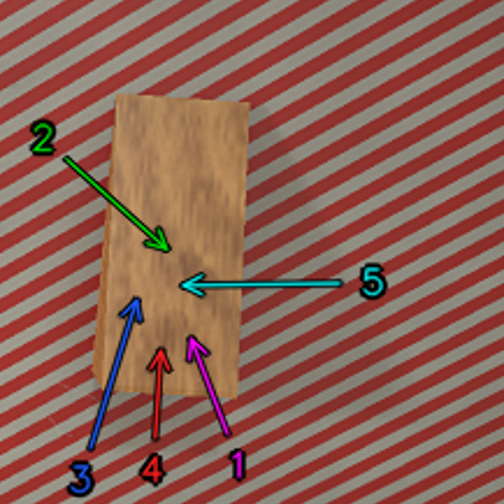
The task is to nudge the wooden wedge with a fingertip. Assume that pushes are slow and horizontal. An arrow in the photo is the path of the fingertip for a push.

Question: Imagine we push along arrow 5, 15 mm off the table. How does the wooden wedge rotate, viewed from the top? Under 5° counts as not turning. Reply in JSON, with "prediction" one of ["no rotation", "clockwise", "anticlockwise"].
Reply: {"prediction": "no rotation"}
